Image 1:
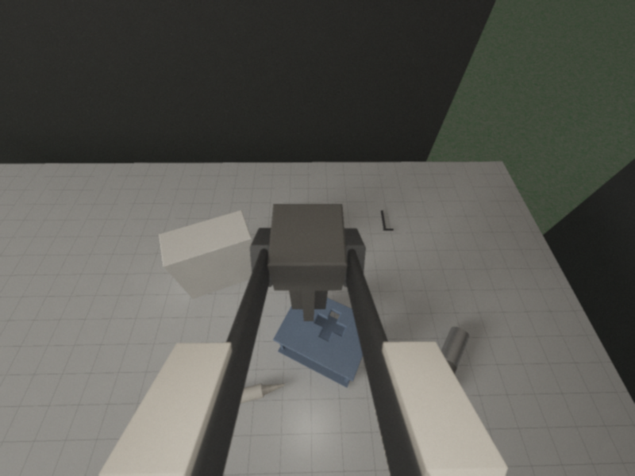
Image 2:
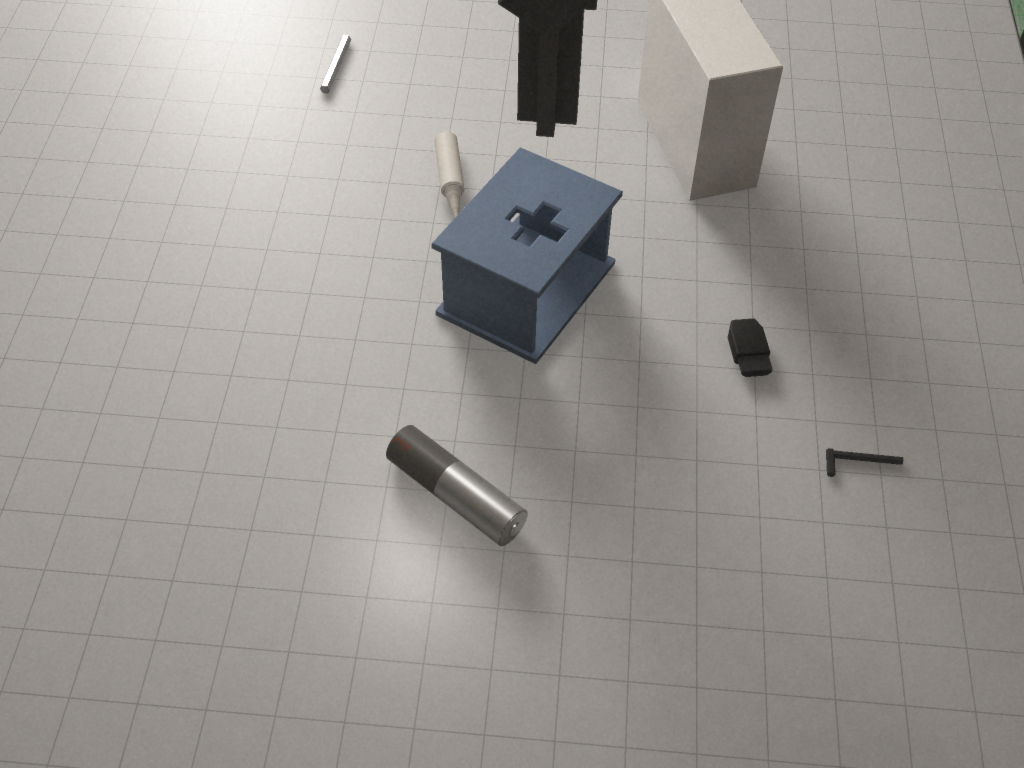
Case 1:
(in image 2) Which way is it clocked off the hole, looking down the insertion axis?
Counterclockwise

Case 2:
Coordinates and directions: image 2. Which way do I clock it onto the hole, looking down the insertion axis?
Clockwise

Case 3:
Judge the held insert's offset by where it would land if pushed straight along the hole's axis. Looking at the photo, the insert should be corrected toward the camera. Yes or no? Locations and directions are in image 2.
Yes

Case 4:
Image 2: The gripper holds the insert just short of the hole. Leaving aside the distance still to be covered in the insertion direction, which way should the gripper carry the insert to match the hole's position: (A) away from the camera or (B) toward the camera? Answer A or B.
B

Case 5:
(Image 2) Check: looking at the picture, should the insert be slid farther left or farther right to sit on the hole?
Farther left

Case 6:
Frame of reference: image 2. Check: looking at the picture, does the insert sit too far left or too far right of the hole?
Too far right
